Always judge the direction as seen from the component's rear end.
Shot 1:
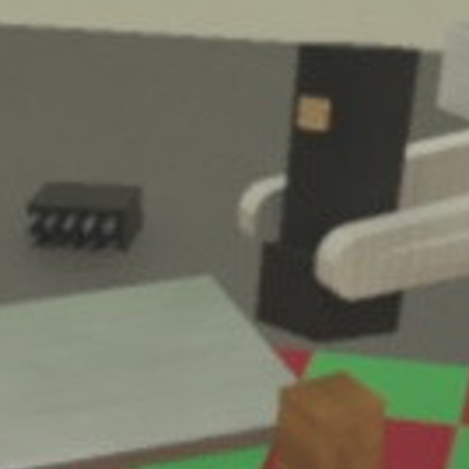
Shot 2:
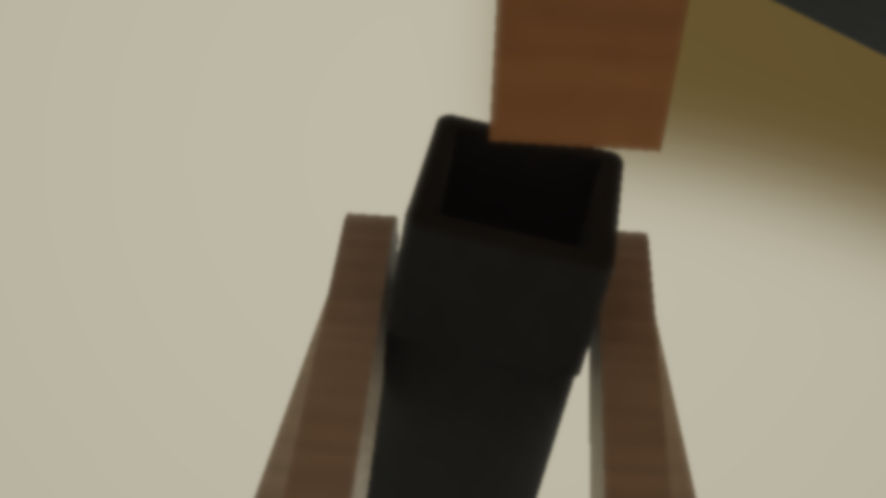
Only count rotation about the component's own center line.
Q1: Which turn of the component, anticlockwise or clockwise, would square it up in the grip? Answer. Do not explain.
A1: clockwise

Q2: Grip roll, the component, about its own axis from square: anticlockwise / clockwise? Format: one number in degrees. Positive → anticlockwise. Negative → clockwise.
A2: 5.6

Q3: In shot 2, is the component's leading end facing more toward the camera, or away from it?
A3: toward
